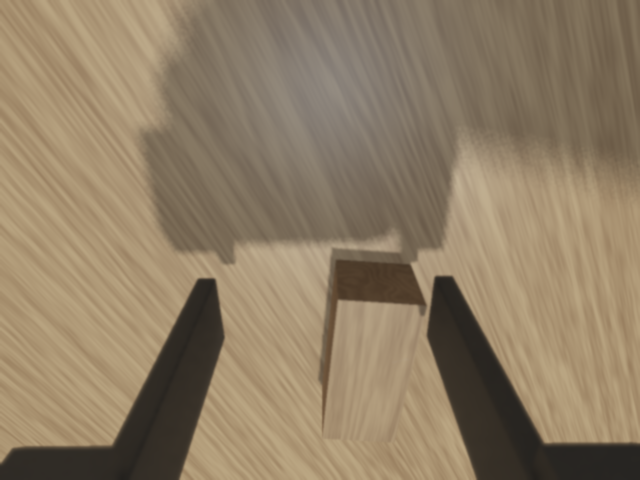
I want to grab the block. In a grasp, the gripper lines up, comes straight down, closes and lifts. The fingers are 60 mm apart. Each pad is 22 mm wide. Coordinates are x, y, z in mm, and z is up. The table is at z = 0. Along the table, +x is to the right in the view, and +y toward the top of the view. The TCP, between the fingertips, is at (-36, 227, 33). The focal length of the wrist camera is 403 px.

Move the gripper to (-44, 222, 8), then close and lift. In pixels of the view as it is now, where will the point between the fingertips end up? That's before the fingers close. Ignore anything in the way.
(300, 277)

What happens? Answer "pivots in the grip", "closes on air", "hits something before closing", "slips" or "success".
hits something before closing

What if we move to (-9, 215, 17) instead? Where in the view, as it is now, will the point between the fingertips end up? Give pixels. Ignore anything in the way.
(405, 309)

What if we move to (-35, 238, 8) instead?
(326, 237)

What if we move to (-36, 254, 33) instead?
(325, 222)

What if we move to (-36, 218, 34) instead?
(324, 336)

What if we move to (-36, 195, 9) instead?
(324, 339)
